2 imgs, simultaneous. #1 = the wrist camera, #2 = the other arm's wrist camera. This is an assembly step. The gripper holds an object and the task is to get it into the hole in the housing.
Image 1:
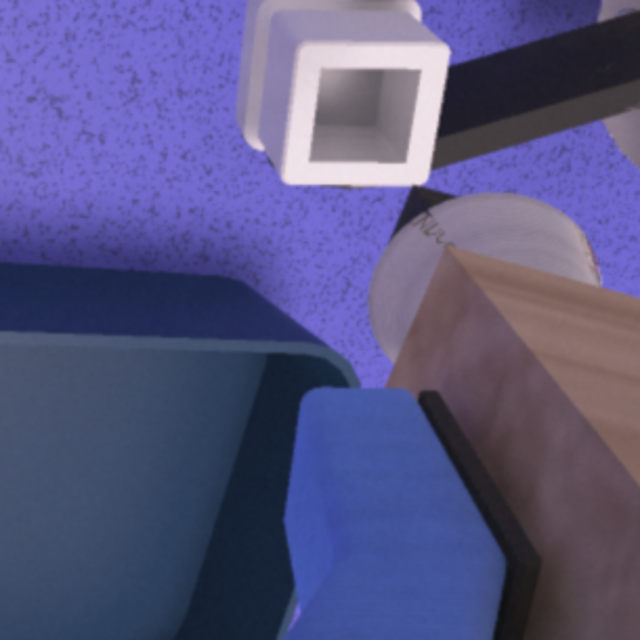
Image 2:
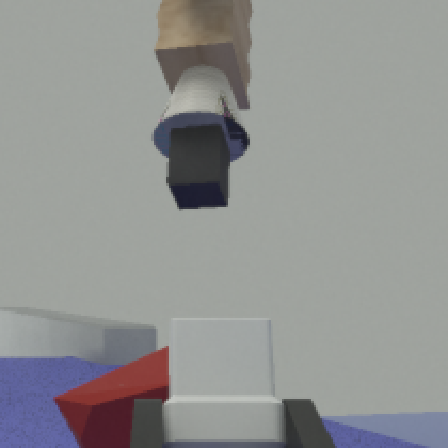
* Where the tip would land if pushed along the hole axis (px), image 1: (362, 141)
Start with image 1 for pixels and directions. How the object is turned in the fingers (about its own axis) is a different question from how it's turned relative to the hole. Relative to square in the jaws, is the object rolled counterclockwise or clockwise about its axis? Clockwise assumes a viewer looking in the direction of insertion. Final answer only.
Clockwise
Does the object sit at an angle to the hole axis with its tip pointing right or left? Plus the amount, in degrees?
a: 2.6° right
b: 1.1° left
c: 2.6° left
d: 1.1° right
a
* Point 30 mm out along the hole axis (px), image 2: (213, 191)
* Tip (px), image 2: (197, 196)
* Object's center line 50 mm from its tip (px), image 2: (208, 4)
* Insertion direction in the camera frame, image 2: [0.00, 0.91, -0.41]
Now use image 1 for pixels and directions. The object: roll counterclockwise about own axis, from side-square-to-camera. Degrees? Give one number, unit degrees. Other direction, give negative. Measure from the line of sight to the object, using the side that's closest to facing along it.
33.8
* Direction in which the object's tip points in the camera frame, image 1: [0.03, -0.36, 0.93]
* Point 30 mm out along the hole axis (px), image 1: (447, 218)
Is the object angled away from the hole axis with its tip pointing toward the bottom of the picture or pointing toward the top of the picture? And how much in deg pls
Down, 3.8°
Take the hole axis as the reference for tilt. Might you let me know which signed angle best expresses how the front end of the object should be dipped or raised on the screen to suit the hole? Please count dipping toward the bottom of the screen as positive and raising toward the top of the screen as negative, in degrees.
-3.8°
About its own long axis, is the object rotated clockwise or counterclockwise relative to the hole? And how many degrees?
Clockwise, 14.2°
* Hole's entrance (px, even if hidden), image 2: (217, 333)
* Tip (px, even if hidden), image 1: (440, 243)
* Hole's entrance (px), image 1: (364, 116)
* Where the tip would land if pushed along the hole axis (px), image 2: (200, 332)
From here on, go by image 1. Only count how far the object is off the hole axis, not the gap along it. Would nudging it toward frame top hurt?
No
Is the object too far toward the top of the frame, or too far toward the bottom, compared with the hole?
Too far toward the bottom
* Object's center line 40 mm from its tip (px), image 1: (603, 445)
